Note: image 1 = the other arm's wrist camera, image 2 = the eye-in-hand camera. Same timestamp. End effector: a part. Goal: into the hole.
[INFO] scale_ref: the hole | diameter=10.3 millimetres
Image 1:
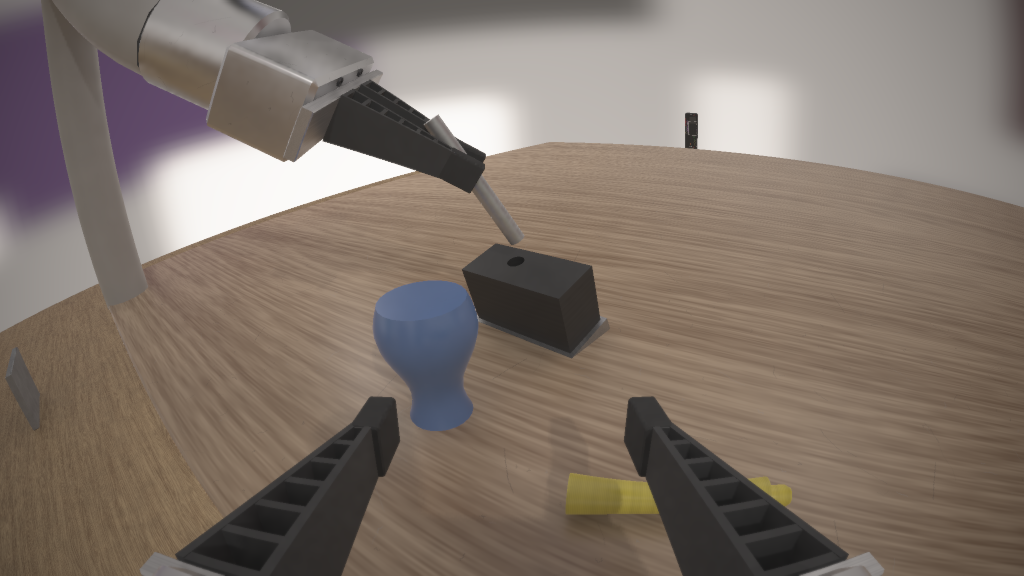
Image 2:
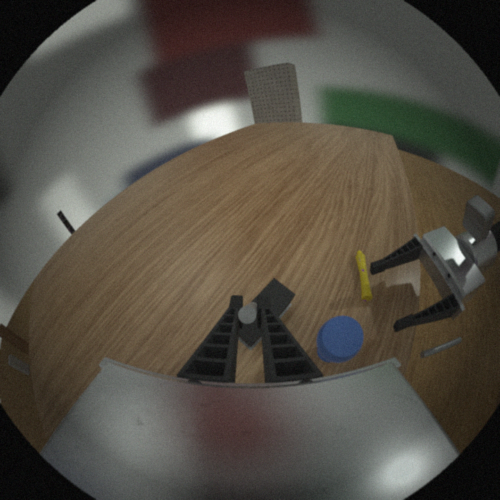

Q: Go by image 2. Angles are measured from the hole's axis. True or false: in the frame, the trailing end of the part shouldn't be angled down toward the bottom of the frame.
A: True
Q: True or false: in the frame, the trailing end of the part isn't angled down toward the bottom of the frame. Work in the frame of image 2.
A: False
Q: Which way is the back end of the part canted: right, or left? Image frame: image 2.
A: It's canted left.
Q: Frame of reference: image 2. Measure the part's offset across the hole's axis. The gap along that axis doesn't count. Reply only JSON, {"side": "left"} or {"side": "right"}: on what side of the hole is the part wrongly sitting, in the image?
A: {"side": "left"}
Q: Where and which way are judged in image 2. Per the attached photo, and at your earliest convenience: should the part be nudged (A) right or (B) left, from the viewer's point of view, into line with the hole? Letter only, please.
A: A
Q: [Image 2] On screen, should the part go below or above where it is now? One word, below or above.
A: below
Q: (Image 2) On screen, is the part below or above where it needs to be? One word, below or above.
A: above
